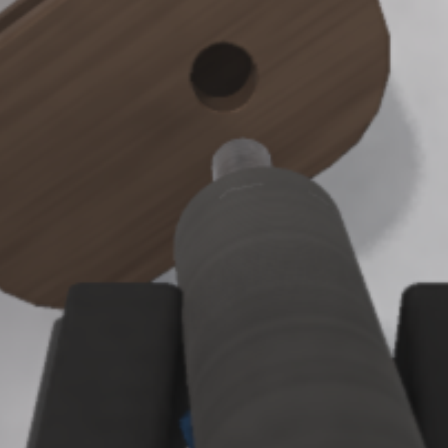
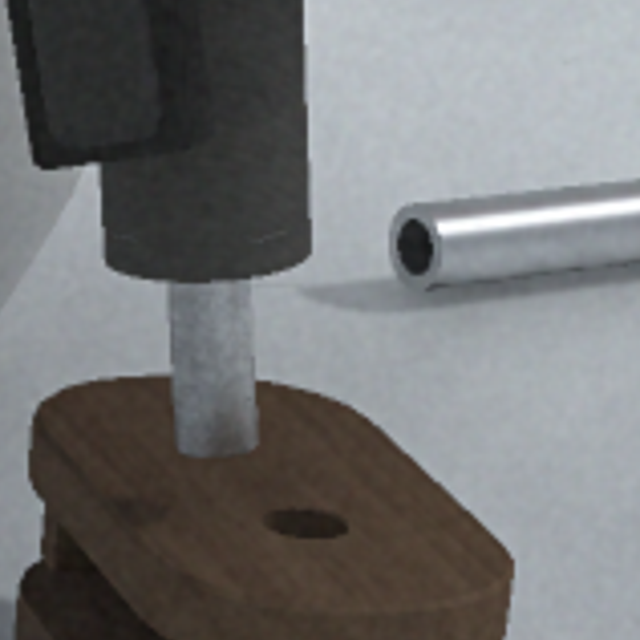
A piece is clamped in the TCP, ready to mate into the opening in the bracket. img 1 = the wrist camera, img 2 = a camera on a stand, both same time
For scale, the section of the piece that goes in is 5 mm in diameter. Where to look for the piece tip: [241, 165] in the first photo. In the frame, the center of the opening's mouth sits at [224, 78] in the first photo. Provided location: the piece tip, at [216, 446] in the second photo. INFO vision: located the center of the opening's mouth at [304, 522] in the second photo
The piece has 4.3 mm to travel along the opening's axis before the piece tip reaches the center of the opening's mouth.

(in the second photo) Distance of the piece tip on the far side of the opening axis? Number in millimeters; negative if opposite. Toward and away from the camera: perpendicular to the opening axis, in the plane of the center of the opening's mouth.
0.1

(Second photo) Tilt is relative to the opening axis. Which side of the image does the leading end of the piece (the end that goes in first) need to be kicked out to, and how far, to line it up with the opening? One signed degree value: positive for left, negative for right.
8°

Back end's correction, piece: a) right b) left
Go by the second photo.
a

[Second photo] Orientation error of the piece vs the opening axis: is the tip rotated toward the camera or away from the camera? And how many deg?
Toward, 1°

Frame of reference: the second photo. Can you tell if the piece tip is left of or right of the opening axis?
Left

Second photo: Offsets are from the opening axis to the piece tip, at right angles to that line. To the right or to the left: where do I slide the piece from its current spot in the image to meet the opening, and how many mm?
To the right, 5.8 mm
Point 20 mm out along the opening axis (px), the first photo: [253, 163]
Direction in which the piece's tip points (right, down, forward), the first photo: [-0.15, -0.70, 0.70]
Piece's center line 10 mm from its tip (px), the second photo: [209, 287]
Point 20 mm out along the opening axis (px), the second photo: [338, 209]
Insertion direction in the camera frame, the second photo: [-0.11, 0.92, 0.38]
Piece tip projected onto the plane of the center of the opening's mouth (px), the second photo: [209, 511]
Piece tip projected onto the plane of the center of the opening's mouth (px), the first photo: [236, 148]

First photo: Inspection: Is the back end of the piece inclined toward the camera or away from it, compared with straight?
The back end is inclined 8° away from the camera.

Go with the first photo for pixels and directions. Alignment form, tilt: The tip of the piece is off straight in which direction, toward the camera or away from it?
The tip is off straight by 8° toward the camera.

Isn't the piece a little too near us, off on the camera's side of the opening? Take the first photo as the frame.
No

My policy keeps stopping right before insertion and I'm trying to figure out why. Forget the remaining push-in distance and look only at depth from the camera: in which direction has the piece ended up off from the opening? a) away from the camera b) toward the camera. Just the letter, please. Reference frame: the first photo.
a
